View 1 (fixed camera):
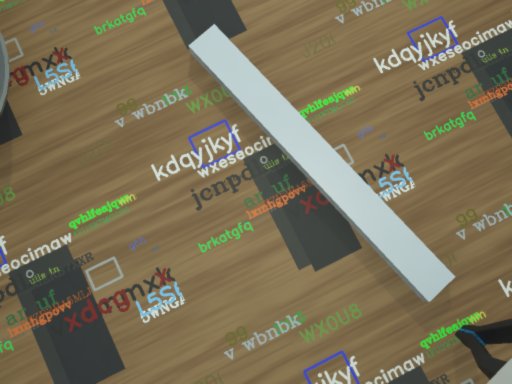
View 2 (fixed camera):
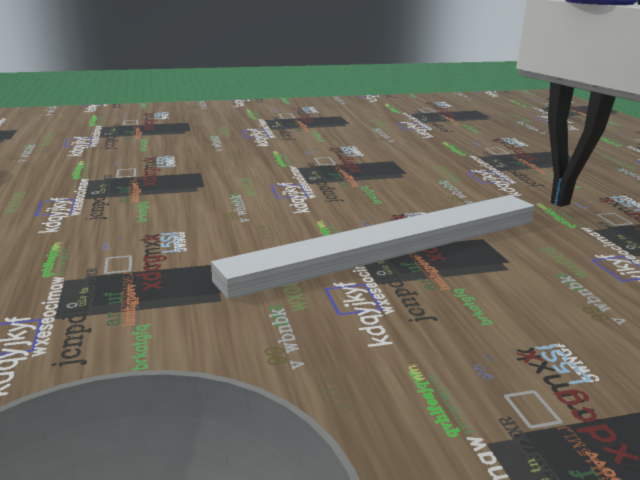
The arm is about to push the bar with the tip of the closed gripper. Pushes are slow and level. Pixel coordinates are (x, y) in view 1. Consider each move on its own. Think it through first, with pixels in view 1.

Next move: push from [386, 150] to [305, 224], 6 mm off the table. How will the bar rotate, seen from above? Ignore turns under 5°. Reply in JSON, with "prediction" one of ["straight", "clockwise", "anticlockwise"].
Center of mass: [315, 159]
Looking along the push, its line passes 33 mm left of the center of mass.
Pushing on the left turns it clockwise.
Answer: {"prediction": "clockwise"}

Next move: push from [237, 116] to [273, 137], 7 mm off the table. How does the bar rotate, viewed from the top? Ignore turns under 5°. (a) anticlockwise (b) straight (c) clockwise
Center of mass: [315, 159]
Looking along the push, its line passes 2 mm right of the center of mass.
That leaves almost no lever to turn it.
Answer: b

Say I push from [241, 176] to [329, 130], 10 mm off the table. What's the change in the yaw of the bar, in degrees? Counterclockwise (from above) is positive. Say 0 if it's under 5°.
Center of mass: [315, 159]
Looking along the push, its line passes 15 mm left of the center of mass.
Pushing on the left turns it clockwise.
Answer: -16

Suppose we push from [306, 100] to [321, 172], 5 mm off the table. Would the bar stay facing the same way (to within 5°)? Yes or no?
Center of mass: [315, 159]
Looking along the push, its line passes 2 mm left of the center of mass.
That leaves almost no lever to turn it.
Answer: Yes

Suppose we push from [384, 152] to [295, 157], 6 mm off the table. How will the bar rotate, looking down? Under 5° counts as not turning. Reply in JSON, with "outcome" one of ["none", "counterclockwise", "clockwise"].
Center of mass: [315, 159]
Looking along the push, its line passes 3 mm right of the center of mass.
That leaves almost no lever to turn it.
Answer: {"outcome": "none"}
